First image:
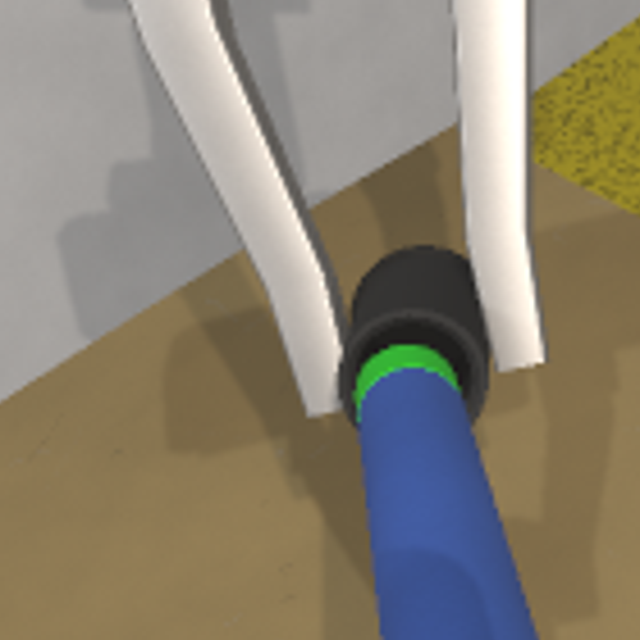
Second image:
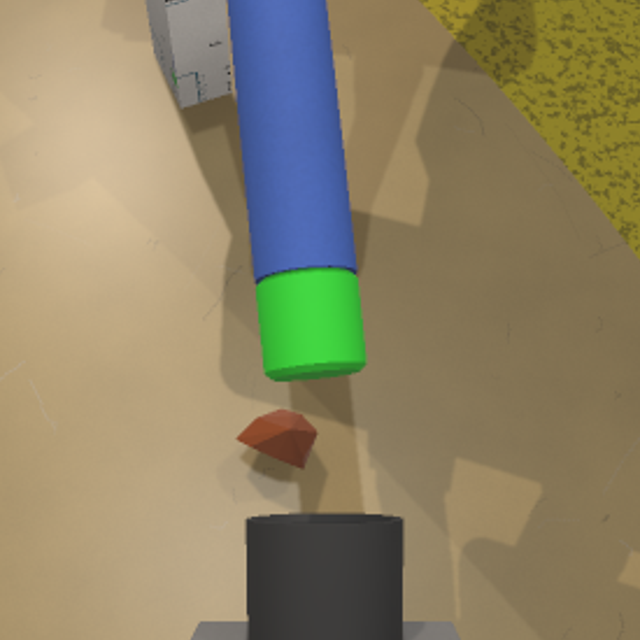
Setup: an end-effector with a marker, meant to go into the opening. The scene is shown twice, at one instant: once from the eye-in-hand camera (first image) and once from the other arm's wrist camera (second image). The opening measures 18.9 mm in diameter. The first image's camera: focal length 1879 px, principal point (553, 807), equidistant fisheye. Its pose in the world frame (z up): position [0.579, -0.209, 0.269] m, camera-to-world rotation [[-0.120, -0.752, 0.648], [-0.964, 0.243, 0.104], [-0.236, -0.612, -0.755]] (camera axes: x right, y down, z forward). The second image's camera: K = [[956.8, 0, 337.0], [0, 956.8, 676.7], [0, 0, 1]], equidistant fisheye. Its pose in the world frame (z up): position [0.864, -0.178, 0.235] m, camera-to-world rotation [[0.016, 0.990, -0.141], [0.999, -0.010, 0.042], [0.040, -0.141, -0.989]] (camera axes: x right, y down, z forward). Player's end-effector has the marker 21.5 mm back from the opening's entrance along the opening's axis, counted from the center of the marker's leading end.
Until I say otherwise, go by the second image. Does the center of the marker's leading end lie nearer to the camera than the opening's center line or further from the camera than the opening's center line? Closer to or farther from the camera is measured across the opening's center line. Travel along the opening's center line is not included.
Nearer

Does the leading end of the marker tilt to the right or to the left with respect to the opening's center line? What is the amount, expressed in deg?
6° right

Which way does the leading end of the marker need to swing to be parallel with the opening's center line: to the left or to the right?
Left
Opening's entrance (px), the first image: (412, 381)
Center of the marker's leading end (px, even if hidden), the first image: (406, 392)
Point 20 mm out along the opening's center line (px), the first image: (406, 416)
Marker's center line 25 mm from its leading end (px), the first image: (416, 439)
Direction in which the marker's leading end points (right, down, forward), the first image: [-0.12, -0.46, 0.88]
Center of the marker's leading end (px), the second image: (316, 375)
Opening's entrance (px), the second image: (324, 518)
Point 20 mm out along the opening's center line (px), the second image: (324, 386)
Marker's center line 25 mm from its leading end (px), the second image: (299, 212)
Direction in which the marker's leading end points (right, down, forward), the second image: [0.10, 0.97, 0.22]
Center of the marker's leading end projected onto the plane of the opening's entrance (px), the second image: (316, 520)
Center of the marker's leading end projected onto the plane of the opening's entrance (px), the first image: (413, 357)

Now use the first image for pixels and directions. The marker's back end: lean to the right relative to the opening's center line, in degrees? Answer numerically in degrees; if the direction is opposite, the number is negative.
6

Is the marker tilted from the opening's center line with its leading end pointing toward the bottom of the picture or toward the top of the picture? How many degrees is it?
0°
